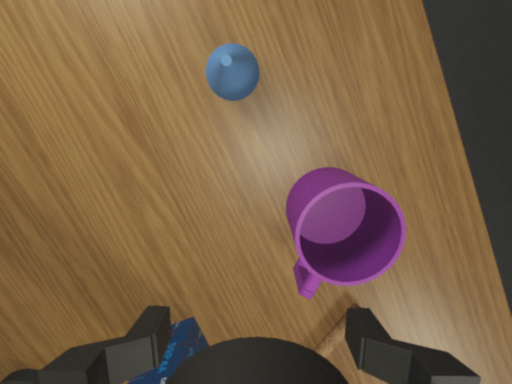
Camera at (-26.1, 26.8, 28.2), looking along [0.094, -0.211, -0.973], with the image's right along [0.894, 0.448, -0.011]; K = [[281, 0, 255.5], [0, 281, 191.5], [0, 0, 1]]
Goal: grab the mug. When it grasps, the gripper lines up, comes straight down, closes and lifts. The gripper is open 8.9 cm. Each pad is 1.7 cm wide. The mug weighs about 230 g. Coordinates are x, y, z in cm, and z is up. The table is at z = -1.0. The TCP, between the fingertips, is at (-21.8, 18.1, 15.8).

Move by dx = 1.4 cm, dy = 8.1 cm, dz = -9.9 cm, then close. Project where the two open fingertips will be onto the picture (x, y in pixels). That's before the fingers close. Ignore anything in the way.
(264, 165) and (376, 165)

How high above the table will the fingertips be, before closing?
6.9 cm

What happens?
The fingers miss it, and close on air.

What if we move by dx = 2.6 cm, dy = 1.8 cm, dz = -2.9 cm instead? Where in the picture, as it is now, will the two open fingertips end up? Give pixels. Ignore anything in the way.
(236, 282) and (383, 283)
